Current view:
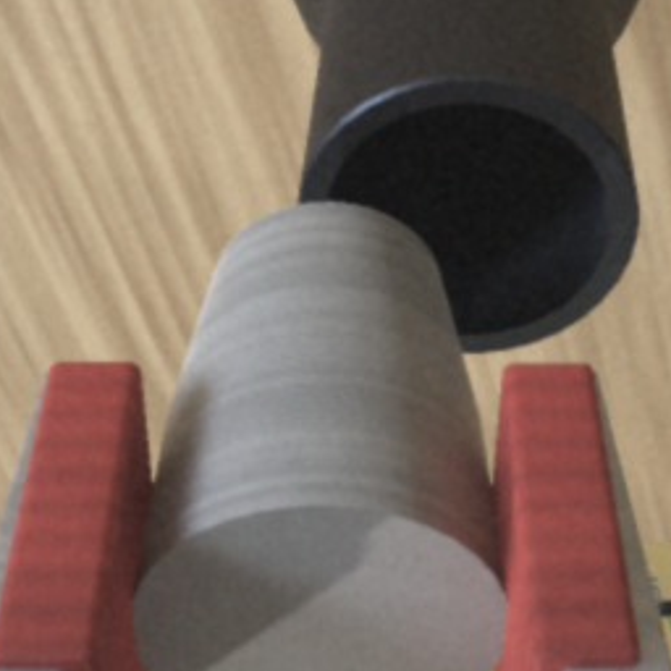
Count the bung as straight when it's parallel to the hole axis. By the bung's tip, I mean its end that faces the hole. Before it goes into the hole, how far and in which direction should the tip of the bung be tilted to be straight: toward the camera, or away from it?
4.6° away from the camera
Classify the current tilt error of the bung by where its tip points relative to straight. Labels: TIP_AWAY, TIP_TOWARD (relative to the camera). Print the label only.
TIP_TOWARD
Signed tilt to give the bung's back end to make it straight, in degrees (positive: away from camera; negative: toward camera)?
-4.6°
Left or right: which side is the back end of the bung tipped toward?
Right
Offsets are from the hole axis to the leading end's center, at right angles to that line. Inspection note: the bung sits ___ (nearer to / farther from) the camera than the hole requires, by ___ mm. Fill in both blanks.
Farther from, 3.1 mm
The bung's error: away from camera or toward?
Away from the camera.
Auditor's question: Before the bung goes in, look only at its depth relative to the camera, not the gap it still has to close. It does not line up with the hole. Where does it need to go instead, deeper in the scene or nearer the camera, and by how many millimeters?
Nearer the camera, 3.1 mm
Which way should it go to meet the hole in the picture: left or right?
Right
